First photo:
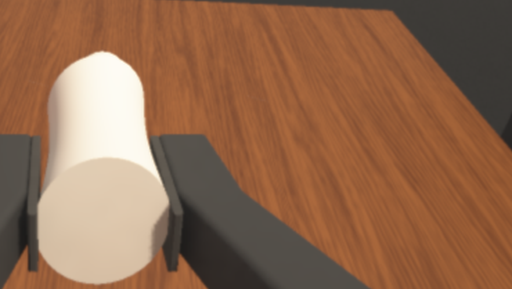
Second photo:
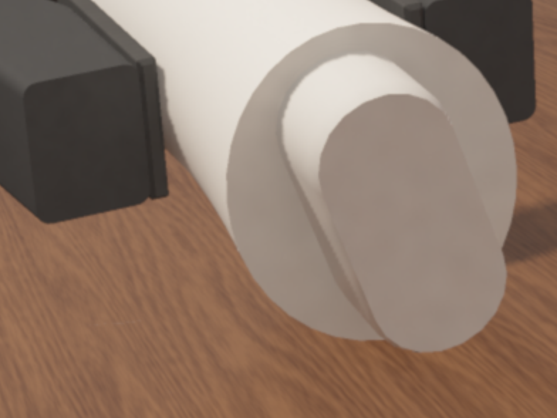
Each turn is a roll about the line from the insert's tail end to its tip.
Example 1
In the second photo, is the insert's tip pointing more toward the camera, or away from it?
Toward
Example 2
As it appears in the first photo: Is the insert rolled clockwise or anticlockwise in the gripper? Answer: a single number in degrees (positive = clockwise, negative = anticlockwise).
18
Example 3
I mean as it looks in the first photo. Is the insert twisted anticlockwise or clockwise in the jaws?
Clockwise
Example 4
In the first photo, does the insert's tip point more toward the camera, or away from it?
Away
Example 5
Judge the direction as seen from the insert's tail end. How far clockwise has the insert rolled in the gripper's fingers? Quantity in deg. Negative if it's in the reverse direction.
18
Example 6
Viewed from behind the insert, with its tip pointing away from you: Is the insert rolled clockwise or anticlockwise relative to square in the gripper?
Clockwise
